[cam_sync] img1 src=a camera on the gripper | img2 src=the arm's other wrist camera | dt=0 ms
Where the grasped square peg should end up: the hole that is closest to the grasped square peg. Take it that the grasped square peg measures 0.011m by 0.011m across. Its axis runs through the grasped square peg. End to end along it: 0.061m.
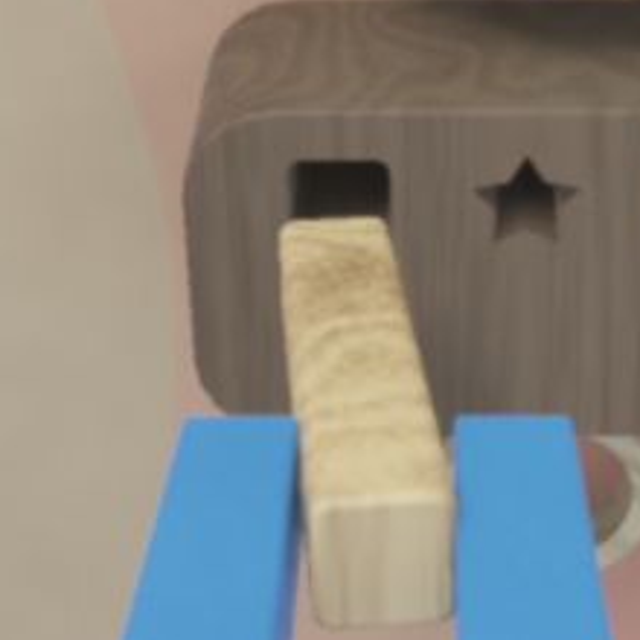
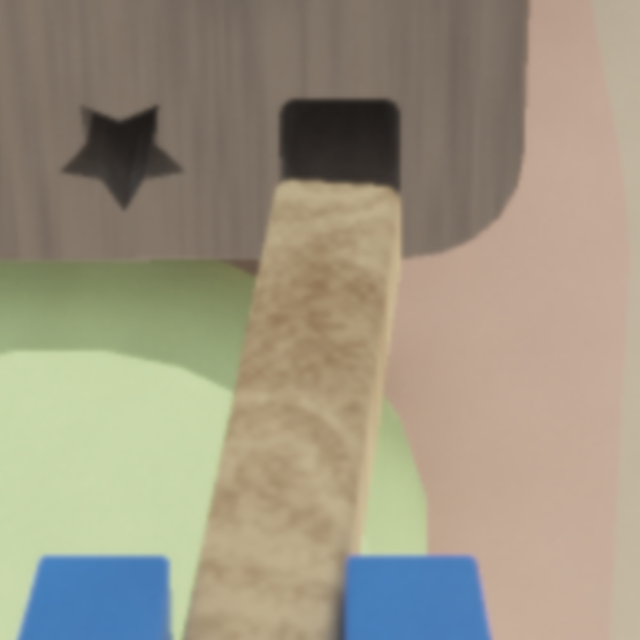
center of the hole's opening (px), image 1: x=339, y=204
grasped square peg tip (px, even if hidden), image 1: x=334, y=267
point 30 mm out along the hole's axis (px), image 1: x=325, y=368
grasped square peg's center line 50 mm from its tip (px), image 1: x=373, y=494
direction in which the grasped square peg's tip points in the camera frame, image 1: [-0.11, -0.24, 0.96]
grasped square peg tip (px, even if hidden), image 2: x=338, y=227
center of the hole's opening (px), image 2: x=339, y=152
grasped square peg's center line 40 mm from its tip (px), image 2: x=279, y=572
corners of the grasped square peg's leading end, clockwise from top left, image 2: x=283, y=181, x=393, y=188, x=393, y=272, x=286, y=264
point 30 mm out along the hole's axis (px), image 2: x=341, y=313
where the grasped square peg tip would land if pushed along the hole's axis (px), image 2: x=338, y=159
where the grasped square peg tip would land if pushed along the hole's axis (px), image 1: x=340, y=198

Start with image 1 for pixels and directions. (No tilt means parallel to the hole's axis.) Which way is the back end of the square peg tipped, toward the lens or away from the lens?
Toward the lens

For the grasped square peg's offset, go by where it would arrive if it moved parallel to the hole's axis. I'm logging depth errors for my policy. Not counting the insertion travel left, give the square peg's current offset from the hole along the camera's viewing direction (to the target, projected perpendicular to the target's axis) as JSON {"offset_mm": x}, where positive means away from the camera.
{"offset_mm": -1}

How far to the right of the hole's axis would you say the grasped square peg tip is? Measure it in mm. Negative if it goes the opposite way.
0

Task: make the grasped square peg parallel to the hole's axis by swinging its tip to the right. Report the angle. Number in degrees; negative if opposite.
5

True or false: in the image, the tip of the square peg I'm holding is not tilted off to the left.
False

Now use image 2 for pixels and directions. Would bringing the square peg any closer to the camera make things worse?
No

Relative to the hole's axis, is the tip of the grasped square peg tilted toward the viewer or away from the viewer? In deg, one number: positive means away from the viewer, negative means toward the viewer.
-12
